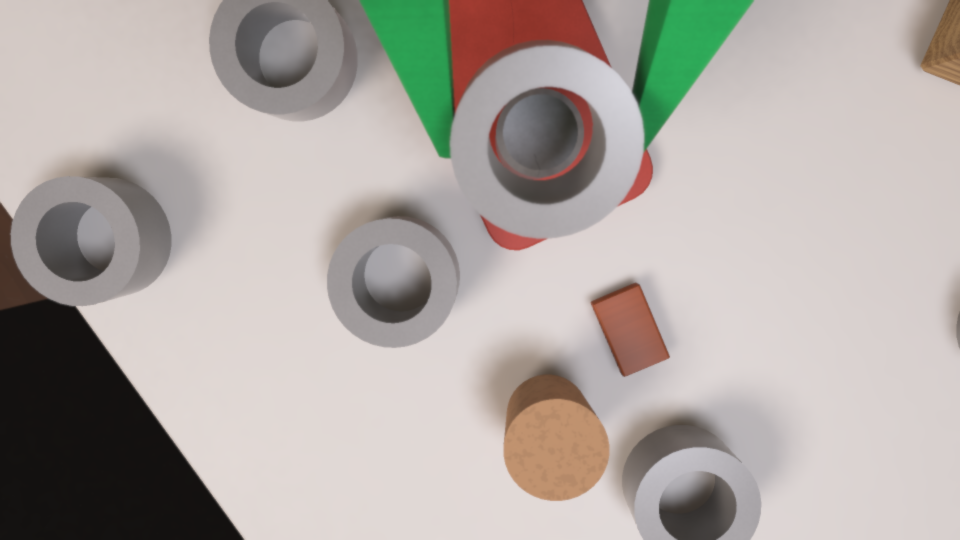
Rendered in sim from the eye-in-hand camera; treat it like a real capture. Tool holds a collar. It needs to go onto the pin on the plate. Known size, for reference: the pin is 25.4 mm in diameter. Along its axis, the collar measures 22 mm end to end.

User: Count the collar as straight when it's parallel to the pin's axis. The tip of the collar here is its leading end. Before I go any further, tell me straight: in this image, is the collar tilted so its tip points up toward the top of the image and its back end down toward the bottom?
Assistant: Yes
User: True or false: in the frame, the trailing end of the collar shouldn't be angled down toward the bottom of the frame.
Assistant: True
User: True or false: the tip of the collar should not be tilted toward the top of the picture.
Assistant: True
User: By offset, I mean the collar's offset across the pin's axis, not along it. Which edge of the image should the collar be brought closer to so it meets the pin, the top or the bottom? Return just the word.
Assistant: top
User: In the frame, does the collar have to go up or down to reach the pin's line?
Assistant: It has to go up in the frame.
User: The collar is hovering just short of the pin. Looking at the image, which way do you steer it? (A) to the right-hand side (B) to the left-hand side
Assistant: A
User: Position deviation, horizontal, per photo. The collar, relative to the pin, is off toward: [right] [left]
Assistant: Left
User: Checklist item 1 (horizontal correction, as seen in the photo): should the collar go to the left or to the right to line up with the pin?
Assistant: Right
